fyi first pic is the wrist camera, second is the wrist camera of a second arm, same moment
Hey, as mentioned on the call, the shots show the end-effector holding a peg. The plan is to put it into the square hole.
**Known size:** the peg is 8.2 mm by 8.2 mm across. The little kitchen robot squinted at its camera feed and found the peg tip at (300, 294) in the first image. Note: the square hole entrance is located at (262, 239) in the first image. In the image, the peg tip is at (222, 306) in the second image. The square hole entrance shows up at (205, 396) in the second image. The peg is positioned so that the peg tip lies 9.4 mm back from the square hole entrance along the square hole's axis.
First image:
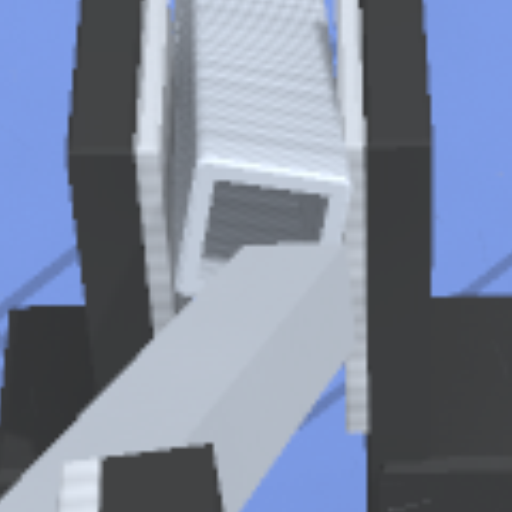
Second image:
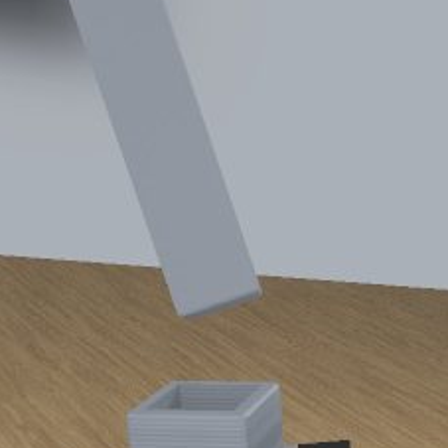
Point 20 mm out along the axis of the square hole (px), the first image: (272, 367)
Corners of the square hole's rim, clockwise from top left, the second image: (144, 409), (179, 384), (261, 385), (233, 410)
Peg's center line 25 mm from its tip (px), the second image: (140, 65)
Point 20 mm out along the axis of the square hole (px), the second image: (186, 201)
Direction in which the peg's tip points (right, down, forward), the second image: [0.31, 0.95, 0.08]
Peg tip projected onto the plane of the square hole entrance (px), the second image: (230, 395)
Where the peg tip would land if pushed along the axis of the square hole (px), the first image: (294, 236)

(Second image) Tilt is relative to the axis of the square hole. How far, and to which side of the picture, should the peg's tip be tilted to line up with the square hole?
13.6° to the left

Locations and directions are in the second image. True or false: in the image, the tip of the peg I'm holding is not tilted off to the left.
True

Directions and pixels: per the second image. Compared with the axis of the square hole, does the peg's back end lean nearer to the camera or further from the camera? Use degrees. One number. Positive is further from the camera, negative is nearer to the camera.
+15.5

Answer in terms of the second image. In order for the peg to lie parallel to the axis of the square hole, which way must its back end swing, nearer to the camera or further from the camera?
Nearer

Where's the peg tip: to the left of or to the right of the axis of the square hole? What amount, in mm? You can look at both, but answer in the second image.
Right, 2.6 mm

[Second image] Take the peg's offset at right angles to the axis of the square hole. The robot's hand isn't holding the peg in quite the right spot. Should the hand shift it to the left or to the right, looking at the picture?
It should shift it to the left.

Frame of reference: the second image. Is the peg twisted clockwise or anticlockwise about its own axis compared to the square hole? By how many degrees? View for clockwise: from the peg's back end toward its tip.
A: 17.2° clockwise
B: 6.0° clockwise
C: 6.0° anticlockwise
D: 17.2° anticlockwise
D

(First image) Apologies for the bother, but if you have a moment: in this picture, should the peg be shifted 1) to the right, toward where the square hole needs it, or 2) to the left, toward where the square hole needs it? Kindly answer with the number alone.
2

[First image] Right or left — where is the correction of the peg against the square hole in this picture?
Left
